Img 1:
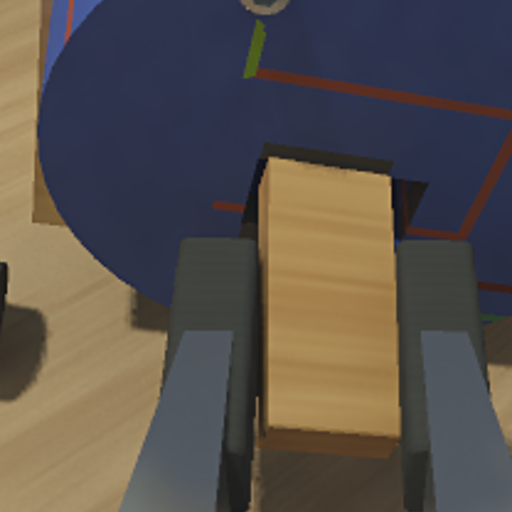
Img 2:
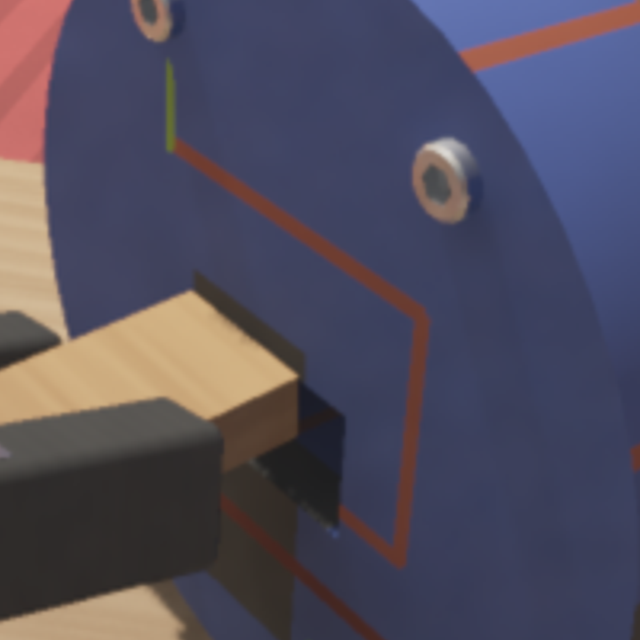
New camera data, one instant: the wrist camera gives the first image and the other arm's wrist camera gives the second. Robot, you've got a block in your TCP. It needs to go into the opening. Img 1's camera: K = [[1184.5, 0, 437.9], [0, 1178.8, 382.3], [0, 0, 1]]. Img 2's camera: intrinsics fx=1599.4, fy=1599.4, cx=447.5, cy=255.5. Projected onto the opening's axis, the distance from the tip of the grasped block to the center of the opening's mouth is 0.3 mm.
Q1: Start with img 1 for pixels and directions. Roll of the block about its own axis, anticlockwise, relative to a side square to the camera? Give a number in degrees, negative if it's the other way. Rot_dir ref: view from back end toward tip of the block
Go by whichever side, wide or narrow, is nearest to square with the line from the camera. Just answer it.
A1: -15
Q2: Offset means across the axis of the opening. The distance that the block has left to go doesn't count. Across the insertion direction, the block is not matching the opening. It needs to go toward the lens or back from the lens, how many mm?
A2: Back from the lens, 5.0 mm.
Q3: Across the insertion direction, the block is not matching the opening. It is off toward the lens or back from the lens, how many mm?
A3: Toward the lens, 5.0 mm.
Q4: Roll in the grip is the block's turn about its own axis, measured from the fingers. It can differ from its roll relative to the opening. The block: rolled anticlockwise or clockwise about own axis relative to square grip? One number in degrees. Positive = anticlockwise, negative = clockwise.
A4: -14
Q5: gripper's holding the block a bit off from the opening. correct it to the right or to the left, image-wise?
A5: to the right
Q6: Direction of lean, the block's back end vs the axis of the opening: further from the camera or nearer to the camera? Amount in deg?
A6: Further, 3°
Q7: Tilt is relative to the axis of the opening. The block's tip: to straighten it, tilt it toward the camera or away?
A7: Away, by 3°.
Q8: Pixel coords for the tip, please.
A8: (324, 180)
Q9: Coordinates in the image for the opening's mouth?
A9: (333, 203)
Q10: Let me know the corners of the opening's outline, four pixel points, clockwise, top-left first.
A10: (258, 158), (429, 183), (401, 244), (240, 223)
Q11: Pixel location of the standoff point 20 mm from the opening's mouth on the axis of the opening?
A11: (339, 329)
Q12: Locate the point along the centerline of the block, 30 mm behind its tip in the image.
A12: (329, 387)
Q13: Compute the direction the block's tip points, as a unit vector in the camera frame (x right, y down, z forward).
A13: [-0.06, -0.88, 0.46]
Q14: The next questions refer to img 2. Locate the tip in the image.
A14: (245, 360)
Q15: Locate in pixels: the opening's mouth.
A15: (262, 414)
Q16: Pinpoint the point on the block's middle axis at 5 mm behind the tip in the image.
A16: (198, 382)
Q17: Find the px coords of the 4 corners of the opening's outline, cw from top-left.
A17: (191, 295), (346, 416), (337, 539), (190, 412)
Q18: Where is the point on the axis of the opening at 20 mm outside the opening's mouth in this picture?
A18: (62, 500)
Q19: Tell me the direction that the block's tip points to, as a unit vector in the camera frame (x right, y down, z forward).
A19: [0.74, -0.34, 0.57]
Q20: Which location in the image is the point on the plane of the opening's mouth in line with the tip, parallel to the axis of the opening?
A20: (248, 359)
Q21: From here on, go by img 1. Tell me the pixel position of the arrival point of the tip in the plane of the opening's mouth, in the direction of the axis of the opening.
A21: (324, 178)
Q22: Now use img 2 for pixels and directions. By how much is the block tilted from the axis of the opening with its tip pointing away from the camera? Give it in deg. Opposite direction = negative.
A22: -2
